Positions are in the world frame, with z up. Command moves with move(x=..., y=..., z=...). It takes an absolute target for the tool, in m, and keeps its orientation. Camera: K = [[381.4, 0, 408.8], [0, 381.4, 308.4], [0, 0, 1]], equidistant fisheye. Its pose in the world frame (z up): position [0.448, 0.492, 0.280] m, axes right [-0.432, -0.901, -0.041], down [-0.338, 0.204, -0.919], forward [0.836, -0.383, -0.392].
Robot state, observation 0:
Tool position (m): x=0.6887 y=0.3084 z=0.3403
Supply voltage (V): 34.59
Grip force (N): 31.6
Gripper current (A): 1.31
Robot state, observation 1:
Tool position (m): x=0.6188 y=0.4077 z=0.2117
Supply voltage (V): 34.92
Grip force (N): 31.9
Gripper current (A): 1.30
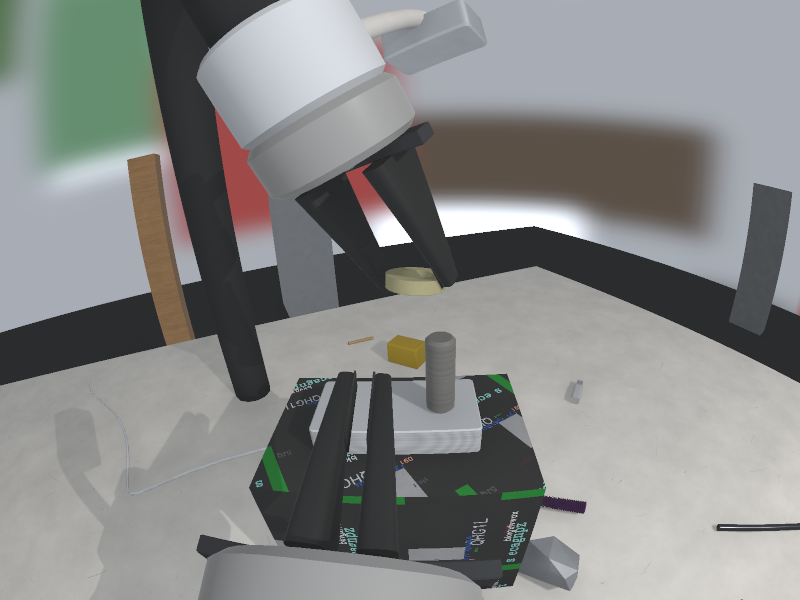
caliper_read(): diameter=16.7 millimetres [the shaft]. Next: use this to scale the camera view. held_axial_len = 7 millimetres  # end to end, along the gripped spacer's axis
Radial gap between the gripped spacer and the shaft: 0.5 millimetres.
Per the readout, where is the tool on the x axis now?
0.6188
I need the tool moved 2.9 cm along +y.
move(x=0.6188, y=0.4367, z=0.2117)
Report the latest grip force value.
31.9 N
